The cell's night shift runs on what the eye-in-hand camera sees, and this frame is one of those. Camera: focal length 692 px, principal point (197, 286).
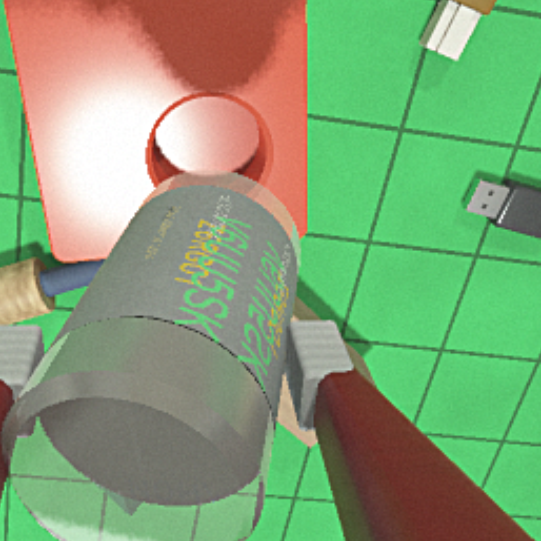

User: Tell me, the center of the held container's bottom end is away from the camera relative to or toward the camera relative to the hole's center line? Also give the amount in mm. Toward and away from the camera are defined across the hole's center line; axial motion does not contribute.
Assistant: 8 mm toward
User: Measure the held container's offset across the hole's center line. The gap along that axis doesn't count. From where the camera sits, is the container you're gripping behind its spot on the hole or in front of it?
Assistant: In front
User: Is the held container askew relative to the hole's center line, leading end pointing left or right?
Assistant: Right
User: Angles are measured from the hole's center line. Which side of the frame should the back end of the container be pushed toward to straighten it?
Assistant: Right
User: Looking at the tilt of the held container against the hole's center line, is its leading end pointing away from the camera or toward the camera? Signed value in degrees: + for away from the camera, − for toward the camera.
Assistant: -1.5
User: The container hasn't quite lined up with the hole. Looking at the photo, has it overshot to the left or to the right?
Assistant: It has overshot to the left.
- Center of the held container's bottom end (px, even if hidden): (216, 244)
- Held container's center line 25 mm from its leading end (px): (189, 316)
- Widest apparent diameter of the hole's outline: 116 px
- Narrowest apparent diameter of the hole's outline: 112 px
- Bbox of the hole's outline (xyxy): [151, 98, 267, 211]
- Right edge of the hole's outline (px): (266, 144)
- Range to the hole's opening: 21.5 cm
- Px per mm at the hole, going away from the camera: 3.2
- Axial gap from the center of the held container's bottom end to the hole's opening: 83 mm
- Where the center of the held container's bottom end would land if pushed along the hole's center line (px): (195, 132)
